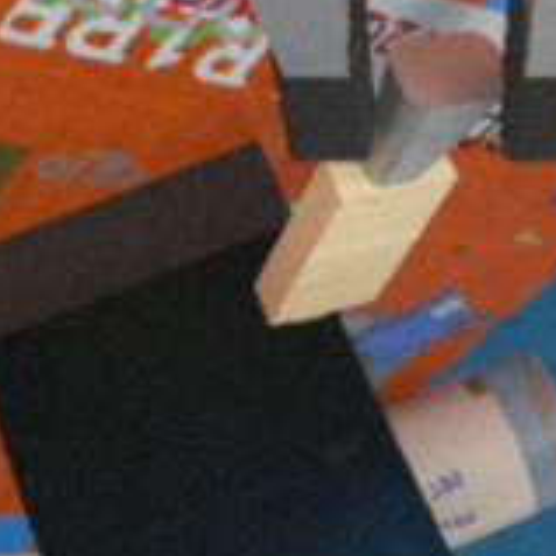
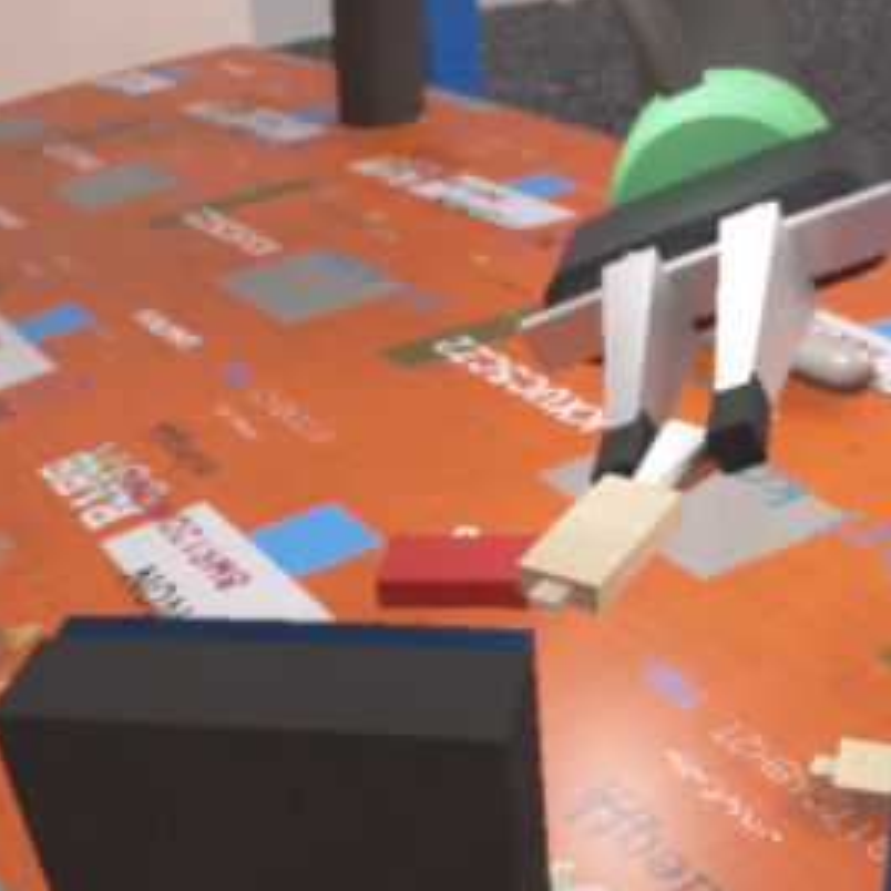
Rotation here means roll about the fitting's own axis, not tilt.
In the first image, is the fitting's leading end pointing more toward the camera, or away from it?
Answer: Away

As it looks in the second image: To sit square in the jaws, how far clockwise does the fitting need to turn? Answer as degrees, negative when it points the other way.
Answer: -25
